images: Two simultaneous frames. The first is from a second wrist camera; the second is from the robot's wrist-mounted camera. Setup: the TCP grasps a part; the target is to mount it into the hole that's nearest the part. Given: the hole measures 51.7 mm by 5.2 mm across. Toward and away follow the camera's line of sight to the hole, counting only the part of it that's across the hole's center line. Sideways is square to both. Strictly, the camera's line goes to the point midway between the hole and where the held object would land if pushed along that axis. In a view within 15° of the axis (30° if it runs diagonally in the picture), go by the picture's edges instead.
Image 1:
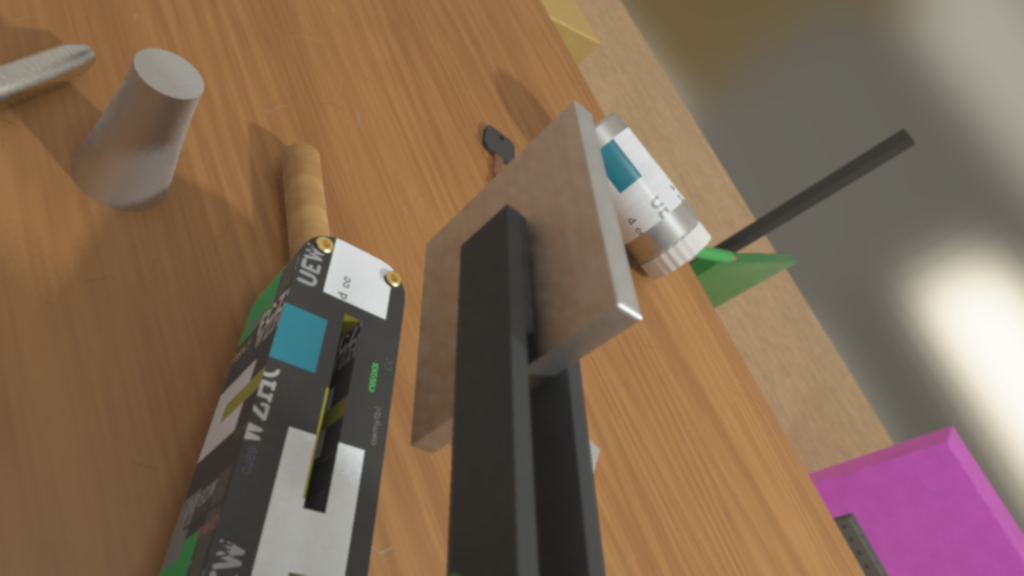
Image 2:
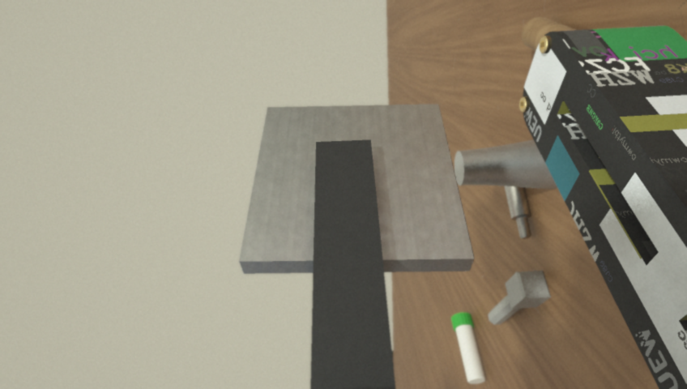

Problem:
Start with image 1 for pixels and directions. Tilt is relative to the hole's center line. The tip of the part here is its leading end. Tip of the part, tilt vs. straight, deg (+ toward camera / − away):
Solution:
2.6°
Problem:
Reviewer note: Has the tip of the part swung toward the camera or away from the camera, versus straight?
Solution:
The tip has swung 2.6° toward the camera.
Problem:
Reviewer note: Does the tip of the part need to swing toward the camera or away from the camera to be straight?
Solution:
The tip needs to swing 2.6° away from the camera.
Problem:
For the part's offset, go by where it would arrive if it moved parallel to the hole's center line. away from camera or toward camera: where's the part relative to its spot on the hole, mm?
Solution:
away from camera, 1 mm
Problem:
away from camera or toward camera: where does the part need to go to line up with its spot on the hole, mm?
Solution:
toward camera, 1 mm
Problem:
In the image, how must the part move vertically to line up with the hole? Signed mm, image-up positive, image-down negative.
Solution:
+1 mm
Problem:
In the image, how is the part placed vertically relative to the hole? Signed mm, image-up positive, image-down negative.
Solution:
-1 mm
